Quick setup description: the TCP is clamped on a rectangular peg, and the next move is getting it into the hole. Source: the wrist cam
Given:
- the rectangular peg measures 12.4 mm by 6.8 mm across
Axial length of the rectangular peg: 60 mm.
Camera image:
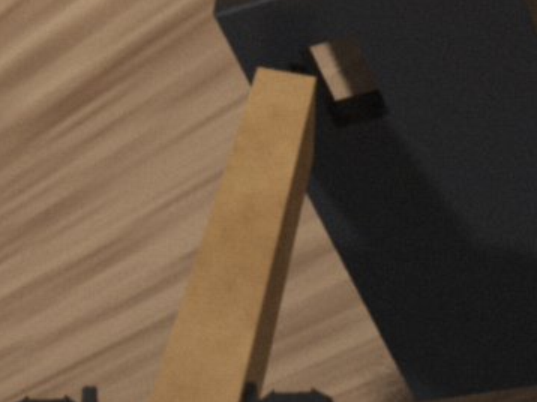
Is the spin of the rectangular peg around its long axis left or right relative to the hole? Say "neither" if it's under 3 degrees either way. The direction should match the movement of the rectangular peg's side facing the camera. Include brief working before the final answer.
Across its tip, its midline runs from (258, 107) to (314, 118)
Matched to the hole, that would run from (260, 116) to (312, 108)
So it's rolled about 24° right
So: right
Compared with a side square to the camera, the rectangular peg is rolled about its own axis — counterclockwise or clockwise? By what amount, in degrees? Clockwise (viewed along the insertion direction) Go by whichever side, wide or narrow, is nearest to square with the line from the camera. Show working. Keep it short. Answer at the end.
Across its tip, its midline runs from (258, 107) to (314, 118)
Square to the camera, that would run from (258, 103) to (313, 122)
So it's rolled about 10° counterclockwise
So: 10 degrees counterclockwise
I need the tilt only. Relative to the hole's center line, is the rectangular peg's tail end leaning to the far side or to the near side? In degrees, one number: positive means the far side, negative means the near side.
3
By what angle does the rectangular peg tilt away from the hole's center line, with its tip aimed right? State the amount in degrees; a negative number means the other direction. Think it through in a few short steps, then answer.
Tip at (285, 112)
30 mm back along its center line: (225, 336)
If it were straight, that would be at (276, 335)
The difference has a component of 51.6 px left
At about 11.06 px/mm, that's 51.6 / 11.06 = 4.7 mm
Its tail end leans asin(4.7 / 30) = 9° that way, so its tip points right
So: 9
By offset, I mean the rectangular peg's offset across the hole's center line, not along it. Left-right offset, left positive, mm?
7.1 mm
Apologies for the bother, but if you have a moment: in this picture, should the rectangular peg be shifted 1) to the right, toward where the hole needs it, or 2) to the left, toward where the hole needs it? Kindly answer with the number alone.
1
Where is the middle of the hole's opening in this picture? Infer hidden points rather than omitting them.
(344, 83)
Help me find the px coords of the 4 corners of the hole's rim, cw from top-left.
(298, 50), (353, 34), (391, 115), (336, 128)
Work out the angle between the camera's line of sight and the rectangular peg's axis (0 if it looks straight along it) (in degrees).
44
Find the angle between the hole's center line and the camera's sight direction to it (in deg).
38
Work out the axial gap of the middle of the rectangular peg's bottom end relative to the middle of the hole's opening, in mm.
6.4
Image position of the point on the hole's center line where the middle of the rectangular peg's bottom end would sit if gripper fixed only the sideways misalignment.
(346, 117)
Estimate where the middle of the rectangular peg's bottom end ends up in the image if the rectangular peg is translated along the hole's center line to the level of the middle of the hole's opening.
(287, 78)
